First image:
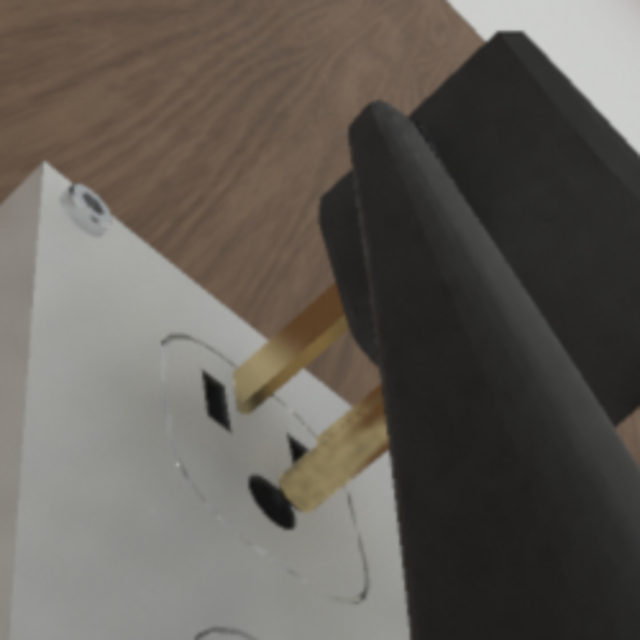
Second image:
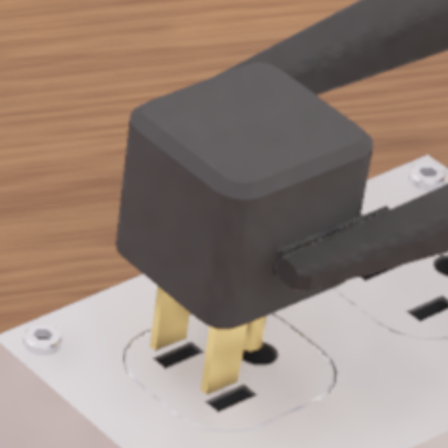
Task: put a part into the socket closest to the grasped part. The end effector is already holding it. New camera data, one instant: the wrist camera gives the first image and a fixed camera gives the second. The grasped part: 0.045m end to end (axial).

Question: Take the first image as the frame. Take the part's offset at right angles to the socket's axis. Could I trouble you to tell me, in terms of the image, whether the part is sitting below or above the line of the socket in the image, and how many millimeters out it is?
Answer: Below, 0.9 mm
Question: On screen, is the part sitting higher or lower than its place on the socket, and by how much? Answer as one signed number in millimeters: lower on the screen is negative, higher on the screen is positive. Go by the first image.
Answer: -0.9 mm
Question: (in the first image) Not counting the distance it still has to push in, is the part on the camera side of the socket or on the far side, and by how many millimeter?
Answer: On the far side, 1.8 mm.
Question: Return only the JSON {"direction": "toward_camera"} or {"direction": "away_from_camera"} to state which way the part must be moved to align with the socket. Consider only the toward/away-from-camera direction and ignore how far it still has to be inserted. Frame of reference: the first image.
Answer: {"direction": "toward_camera"}
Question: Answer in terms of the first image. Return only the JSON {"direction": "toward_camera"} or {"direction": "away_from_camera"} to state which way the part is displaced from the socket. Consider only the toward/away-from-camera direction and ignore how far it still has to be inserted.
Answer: {"direction": "away_from_camera"}
